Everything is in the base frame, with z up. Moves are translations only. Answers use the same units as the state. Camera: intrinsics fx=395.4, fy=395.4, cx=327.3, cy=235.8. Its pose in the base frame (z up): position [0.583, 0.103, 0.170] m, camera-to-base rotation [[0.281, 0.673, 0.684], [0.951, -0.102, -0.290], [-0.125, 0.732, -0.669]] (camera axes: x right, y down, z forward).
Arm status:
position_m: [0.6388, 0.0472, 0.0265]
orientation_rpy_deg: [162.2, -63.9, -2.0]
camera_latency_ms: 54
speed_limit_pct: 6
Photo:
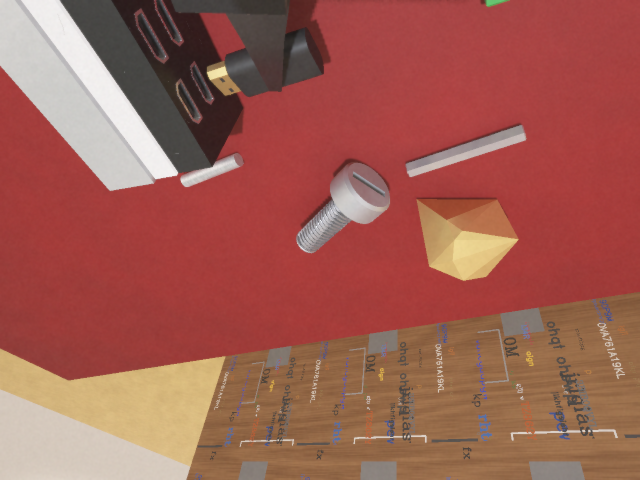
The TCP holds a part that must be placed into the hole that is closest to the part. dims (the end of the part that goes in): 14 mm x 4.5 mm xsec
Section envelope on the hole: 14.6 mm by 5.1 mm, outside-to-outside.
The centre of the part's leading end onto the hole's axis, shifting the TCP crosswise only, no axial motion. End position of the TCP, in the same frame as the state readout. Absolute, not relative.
[0.6393, 0.0472, 0.0226]
